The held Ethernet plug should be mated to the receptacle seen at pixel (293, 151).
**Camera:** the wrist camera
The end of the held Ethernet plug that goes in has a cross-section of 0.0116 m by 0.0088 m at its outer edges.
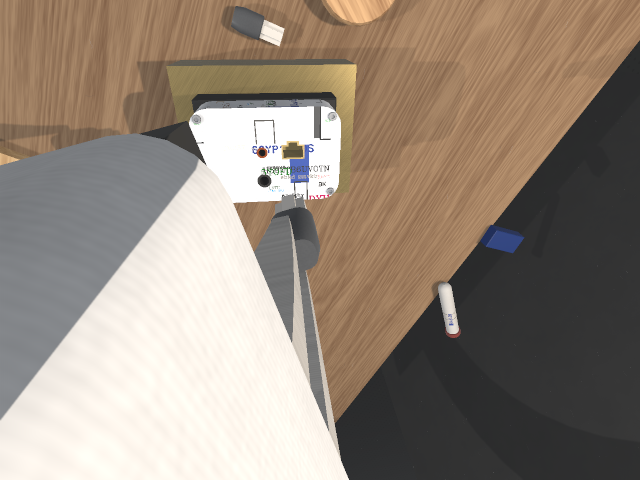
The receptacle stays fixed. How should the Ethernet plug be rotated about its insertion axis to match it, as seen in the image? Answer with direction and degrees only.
clockwise 14 degrees

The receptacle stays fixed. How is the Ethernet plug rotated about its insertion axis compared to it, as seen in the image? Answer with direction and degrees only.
counterclockwise 14 degrees

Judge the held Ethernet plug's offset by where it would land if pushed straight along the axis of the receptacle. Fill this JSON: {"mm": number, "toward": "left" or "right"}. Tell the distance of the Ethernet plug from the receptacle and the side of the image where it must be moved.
{"mm": 4.7, "toward": "right"}

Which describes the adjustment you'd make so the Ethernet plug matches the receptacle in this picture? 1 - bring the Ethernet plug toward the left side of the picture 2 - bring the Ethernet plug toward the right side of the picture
2

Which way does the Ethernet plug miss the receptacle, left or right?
left

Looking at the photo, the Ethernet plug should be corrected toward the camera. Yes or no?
No

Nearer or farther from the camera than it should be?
nearer
